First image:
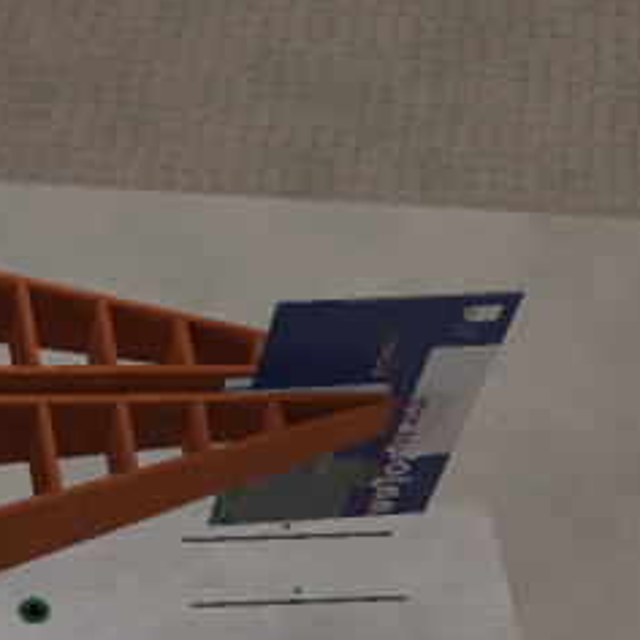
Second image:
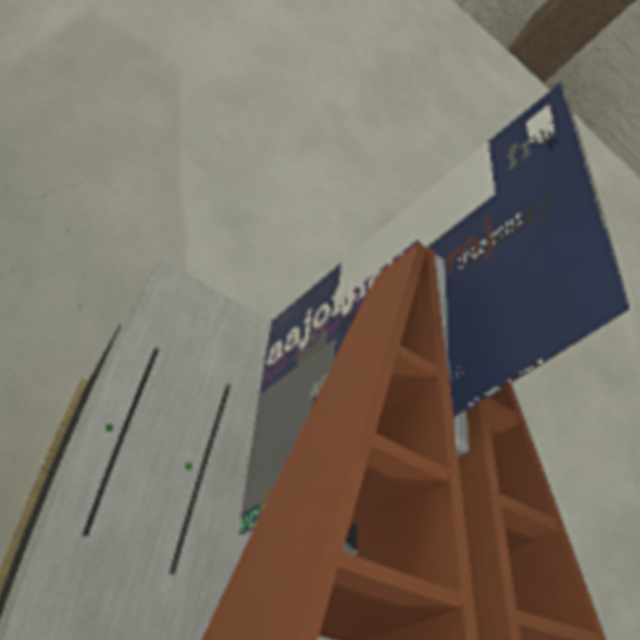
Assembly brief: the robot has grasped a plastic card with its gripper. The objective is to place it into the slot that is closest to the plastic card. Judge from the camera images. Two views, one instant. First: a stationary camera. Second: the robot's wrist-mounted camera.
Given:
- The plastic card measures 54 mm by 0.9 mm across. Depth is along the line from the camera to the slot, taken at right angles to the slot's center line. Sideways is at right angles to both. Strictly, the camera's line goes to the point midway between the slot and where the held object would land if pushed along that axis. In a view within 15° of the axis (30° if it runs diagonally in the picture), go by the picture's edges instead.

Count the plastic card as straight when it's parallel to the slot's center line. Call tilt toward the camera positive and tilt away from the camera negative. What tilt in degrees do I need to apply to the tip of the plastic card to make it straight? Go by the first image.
+6°
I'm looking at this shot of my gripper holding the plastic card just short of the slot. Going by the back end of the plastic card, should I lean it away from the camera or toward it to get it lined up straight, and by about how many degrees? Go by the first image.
Away from the camera, 6°
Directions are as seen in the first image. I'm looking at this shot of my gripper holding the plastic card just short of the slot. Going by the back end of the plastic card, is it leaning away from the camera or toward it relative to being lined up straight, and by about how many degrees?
Toward the camera, 6°
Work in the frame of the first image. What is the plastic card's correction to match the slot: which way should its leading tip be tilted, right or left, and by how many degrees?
Right, 6 degrees
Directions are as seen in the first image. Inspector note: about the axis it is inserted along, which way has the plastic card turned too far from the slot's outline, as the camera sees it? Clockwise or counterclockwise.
counterclockwise
